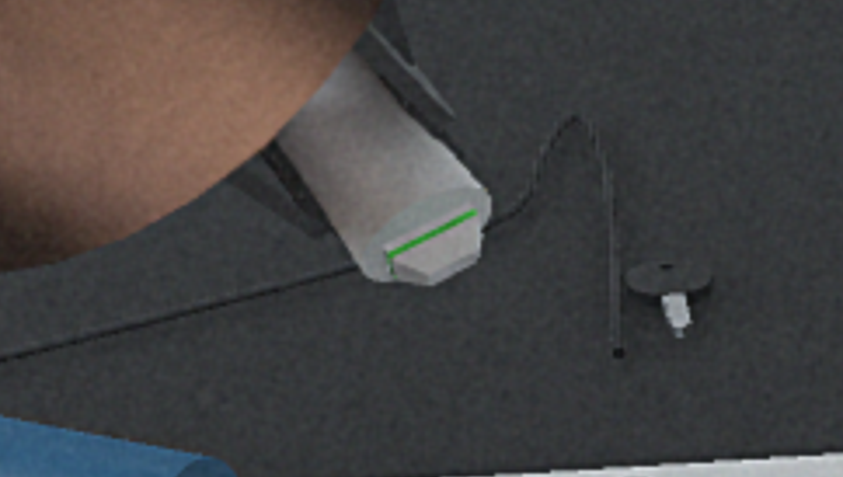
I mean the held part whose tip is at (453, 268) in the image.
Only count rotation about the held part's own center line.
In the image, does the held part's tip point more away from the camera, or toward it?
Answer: Toward

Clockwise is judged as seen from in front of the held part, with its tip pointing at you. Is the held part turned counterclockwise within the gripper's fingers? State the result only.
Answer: No
